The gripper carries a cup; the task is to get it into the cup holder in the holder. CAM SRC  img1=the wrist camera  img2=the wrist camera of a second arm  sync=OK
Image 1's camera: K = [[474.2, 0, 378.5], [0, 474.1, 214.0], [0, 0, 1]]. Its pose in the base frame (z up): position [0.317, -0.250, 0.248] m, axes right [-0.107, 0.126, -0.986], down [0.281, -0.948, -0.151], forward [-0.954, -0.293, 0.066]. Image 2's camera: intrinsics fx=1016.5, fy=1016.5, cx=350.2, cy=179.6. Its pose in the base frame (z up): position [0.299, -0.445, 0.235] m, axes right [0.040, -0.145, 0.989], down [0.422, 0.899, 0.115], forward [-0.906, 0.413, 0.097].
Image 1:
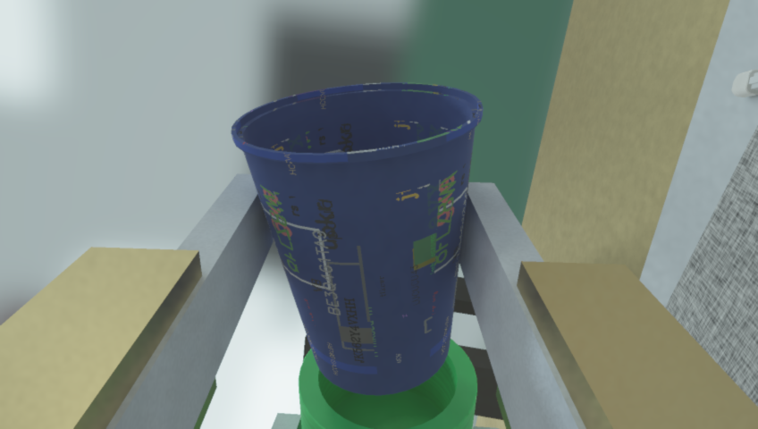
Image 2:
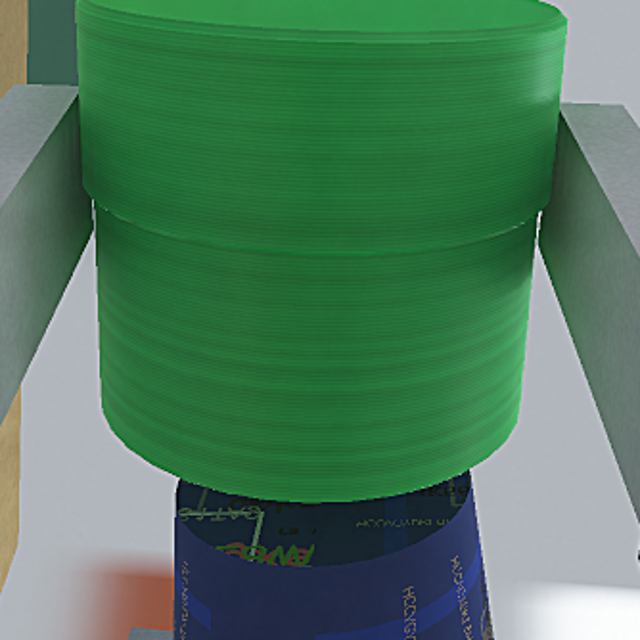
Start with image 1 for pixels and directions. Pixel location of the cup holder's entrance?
(387, 372)
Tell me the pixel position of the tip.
(381, 341)
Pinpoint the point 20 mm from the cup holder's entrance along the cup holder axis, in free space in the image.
(388, 327)
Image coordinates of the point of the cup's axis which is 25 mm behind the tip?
(375, 280)
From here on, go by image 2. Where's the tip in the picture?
(323, 477)
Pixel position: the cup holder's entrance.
(312, 384)
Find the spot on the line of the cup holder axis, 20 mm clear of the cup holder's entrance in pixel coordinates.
(308, 498)
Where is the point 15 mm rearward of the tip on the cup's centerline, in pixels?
(328, 563)
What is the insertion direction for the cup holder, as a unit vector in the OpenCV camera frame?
[0.04, -0.96, -0.28]
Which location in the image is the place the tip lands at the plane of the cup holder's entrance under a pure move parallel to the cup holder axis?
(326, 389)
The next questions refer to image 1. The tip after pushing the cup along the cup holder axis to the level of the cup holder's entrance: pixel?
(381, 375)
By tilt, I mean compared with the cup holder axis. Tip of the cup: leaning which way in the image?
Right
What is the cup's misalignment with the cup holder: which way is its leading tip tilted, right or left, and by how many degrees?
Right, 5.2 degrees
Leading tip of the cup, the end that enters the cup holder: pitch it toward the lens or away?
Toward the lens
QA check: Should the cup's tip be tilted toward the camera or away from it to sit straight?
The tip should be tilted 2.3° toward the camera.
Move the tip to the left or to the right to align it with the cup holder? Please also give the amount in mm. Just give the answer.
right, 2.2 mm
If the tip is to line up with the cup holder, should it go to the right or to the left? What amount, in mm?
right, 2.2 mm
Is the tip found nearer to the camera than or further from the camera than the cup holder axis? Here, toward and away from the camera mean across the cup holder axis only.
nearer
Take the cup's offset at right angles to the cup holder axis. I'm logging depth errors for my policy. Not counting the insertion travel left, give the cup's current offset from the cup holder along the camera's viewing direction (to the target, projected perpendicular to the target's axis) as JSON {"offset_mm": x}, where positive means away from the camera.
{"offset_mm": -1.5}
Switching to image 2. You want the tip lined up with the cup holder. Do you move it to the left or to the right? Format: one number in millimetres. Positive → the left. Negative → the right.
+2.2
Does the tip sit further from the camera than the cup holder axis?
no
